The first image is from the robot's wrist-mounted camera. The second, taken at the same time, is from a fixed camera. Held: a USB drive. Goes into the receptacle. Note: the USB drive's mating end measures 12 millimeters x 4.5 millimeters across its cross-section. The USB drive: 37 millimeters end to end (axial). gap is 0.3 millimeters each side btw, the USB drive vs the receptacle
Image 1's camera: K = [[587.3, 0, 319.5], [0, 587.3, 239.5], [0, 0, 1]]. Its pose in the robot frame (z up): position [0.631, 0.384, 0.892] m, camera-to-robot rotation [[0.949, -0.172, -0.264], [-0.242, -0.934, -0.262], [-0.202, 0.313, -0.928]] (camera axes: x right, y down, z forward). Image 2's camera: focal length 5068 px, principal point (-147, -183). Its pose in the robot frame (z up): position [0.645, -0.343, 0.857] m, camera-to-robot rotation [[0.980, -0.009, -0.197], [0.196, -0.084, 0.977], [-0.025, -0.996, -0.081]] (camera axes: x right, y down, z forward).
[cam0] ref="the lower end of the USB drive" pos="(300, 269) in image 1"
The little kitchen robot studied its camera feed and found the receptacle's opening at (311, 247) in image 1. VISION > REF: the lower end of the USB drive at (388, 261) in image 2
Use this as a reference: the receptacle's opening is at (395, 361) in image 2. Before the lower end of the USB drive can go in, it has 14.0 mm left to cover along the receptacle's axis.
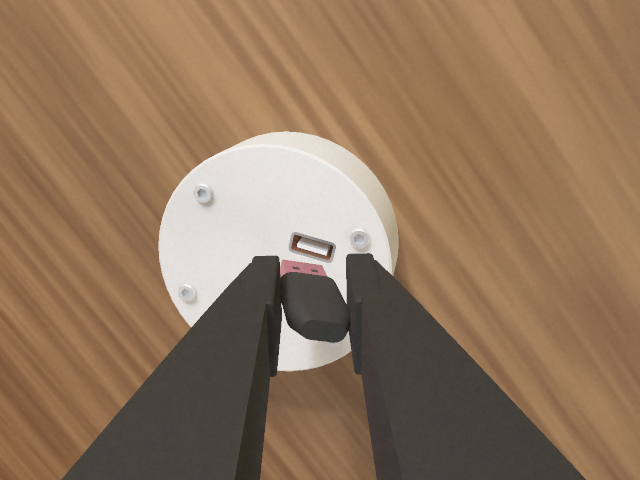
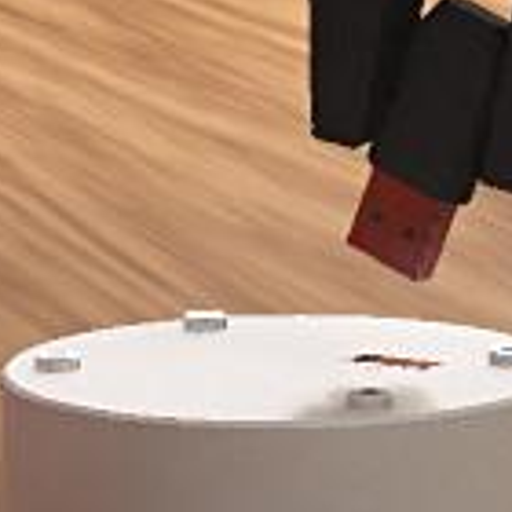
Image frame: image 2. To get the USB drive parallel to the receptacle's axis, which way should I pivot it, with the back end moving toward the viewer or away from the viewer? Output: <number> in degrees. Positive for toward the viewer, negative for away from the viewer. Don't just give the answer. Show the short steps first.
If it were straight, the USB drive would be seen about 80° from end-on
It's seen about 72° from end-on
Its back end leans 80 - 72 = 8° toward the viewer, so its tip points away from the viewer
Answer: -8
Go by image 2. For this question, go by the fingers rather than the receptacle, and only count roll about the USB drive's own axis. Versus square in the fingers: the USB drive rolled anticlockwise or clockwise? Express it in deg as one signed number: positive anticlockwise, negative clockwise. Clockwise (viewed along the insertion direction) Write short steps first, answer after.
Across its tip, its midline runs from (353, 242) to (423, 281)
Square in the fingers, that would run from (348, 243) to (427, 280)
So it's rolled about 14° clockwise
Answer: -14
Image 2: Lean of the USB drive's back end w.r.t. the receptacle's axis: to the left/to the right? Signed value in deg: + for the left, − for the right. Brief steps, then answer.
Tip at (388, 261)
30 mm back along its center line: (461, 59)
If it were straight, that would be at (384, 40)
The difference has a component of 76.7 px to the right
At about 7.52 px/mm, that's 76.7 / 7.52 = 10.2 mm
Its back end leans asin(10.2 / 30) = 20° that way, so its tip points to the left
Answer: -20
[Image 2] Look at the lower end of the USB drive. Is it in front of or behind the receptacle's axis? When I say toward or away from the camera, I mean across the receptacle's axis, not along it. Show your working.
Image 2: tip at (388, 261), receptacle at (395, 361)
Image 1: tip at (300, 269), receptacle at (311, 247)
Let g be the gap along the axis, d the offset away from image 2's camera, and s the offset to the right in image 2
s ≈ -0.8 mm
In image 2 it looks 13.4 mm out along the axis: 0.98 g + 0.19 d = 13.4
In image 1 it looks 0.7 mm across the axis (right is positive): -0.78 d + 0.62 s = 0.7
Solving: g = 14.0 mm, d = -1.5 mm
Answer: in front
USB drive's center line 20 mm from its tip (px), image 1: (312, 299)
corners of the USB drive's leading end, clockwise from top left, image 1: (281, 258), (322, 264), (319, 279), (278, 273)
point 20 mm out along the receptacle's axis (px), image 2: (393, 215)
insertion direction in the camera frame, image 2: [0.03, 1.00, 0.08]
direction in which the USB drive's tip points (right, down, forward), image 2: [-0.30, 0.92, 0.25]
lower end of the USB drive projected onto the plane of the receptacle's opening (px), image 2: (389, 364)
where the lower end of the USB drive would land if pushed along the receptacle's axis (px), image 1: (311, 252)
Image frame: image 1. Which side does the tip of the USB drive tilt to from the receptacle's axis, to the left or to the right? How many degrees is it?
22° left
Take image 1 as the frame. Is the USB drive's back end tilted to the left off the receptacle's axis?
no
